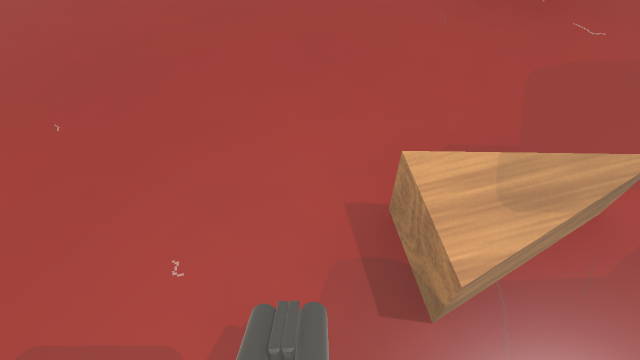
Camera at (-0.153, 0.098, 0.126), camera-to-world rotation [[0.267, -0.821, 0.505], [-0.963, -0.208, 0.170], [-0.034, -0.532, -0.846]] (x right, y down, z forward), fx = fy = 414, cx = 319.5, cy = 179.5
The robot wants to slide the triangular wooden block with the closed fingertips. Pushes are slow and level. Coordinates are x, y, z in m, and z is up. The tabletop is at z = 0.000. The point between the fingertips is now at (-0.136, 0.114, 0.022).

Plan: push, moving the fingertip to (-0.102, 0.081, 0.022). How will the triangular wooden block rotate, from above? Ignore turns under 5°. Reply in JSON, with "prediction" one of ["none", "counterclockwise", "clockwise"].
{"prediction": "none"}
